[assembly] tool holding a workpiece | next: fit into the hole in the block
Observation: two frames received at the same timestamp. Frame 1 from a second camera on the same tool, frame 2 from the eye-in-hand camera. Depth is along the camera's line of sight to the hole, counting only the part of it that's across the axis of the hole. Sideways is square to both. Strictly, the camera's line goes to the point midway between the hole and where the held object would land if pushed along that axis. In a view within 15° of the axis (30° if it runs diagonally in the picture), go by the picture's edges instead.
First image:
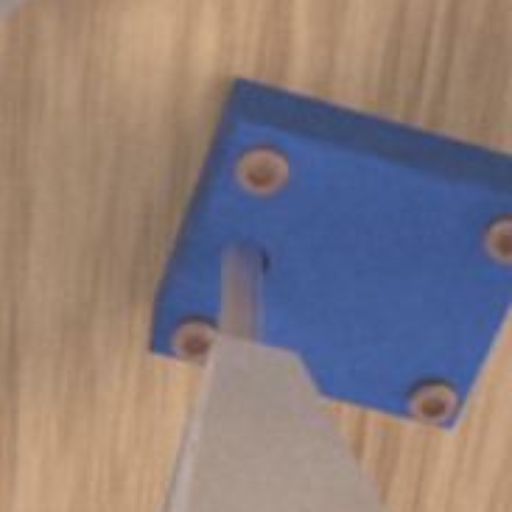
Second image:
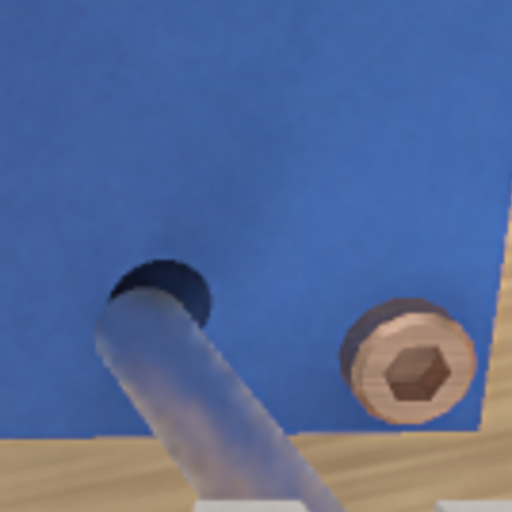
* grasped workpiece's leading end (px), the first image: (242, 255)
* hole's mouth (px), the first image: (248, 261)
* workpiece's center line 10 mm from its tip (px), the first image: (240, 310)
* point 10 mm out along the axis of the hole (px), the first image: (248, 312)
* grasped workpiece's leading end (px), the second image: (140, 330)
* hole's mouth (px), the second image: (159, 307)
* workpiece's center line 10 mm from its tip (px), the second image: (218, 435)
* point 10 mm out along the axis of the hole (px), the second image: (225, 411)
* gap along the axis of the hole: 0 mm
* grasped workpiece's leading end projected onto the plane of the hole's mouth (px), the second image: (138, 327)
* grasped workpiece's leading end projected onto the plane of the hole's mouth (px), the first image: (242, 253)

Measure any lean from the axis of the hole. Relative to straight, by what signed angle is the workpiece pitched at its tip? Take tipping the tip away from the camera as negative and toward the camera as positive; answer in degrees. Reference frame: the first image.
+3.9°

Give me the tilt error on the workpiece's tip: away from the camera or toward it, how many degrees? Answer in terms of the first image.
Toward the camera, 3.9°

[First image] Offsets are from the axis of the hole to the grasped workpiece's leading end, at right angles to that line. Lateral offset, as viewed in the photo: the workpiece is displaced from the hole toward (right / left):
Left

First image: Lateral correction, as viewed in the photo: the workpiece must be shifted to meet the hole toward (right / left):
Right

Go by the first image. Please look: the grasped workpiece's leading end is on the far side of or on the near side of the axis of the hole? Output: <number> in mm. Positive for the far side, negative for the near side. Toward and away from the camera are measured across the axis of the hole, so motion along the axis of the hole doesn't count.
-1

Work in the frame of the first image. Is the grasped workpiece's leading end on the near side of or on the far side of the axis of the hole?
near side

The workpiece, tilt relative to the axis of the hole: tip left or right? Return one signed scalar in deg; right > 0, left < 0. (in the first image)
1.0
